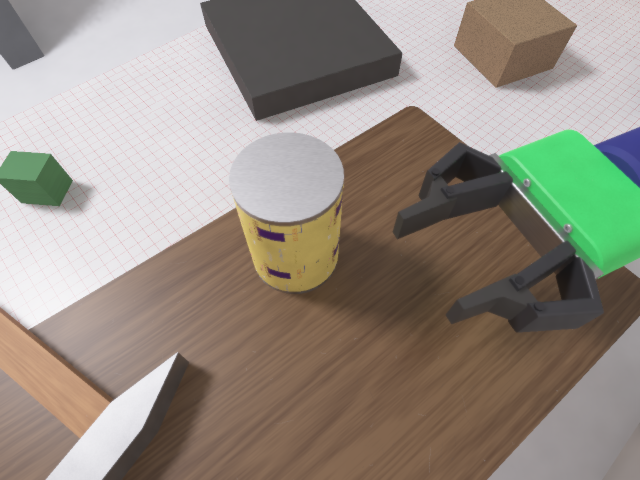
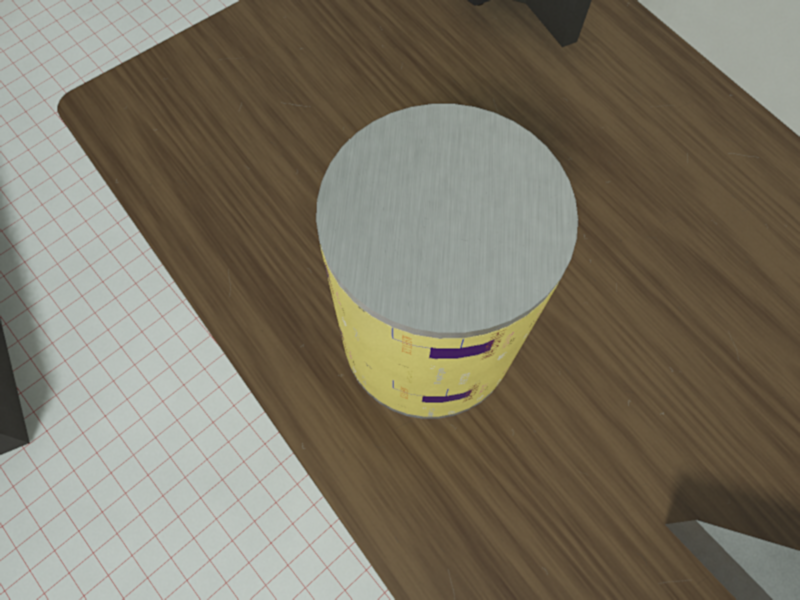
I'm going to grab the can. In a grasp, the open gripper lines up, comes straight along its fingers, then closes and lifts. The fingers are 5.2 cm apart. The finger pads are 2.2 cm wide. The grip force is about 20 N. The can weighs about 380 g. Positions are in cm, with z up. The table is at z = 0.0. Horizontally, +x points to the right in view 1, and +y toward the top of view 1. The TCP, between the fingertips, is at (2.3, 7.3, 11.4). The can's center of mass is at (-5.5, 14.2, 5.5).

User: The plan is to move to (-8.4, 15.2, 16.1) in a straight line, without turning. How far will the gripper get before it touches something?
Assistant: All the way
